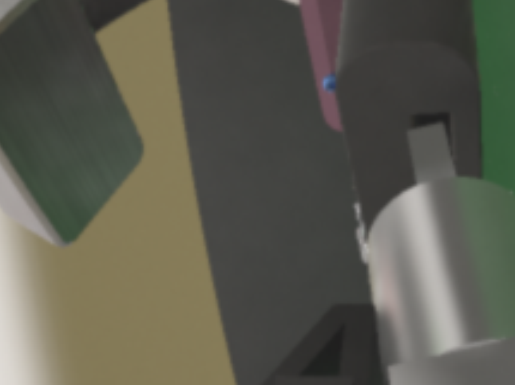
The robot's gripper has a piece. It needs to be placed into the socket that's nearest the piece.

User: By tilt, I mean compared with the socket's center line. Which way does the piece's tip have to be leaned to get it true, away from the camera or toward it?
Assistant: Toward
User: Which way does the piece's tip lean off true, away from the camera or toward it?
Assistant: Away
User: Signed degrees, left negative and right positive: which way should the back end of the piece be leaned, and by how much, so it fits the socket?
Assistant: -7°
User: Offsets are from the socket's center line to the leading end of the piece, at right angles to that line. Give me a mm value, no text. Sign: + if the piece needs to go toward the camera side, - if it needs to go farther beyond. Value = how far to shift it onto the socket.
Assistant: -5.1
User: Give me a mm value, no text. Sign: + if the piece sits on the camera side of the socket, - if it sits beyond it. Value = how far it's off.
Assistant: 5.1
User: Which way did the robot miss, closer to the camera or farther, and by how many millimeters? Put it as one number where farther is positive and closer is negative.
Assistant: -5.1 mm
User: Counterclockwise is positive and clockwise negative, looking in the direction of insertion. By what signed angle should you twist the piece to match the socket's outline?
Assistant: -7°
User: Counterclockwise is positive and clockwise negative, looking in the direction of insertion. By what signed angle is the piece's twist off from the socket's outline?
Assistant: +7°
